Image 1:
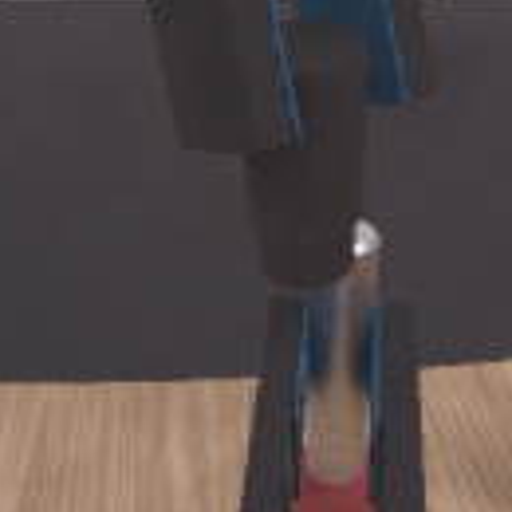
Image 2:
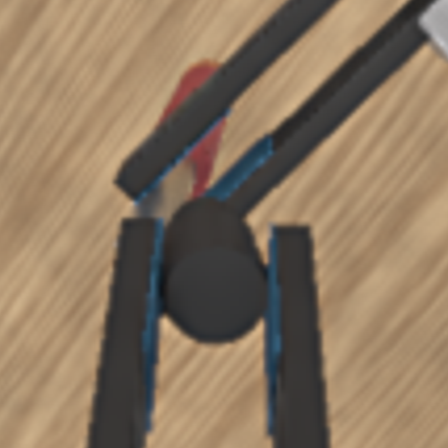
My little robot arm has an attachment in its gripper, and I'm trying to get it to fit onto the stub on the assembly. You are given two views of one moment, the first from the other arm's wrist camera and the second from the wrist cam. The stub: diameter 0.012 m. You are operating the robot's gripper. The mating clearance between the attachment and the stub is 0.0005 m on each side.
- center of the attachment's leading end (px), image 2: (205, 234)
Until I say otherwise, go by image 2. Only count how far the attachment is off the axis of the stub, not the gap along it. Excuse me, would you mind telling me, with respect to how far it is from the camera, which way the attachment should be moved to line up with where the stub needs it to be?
Farther from the camera
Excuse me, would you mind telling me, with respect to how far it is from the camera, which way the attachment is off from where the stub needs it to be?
Too near the camera
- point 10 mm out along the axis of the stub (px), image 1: (349, 179)
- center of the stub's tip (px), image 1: (346, 231)
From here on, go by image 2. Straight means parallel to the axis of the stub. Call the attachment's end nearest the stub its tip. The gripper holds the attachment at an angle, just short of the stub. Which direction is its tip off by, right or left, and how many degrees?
Left, 6 degrees
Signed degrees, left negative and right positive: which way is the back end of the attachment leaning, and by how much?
+6°
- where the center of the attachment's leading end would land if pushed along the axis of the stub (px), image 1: (305, 265)
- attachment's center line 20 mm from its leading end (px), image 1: (303, 154)
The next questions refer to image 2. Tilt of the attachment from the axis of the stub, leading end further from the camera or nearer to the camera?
further
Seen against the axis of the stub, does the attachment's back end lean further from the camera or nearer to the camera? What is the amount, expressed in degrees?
7 degrees nearer
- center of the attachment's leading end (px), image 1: (305, 258)
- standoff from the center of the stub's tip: 0.001 m
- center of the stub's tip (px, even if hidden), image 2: (143, 249)
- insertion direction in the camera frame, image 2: [0.03, -0.19, 0.98]
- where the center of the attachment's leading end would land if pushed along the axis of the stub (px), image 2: (206, 232)
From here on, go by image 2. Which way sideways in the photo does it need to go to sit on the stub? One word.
left
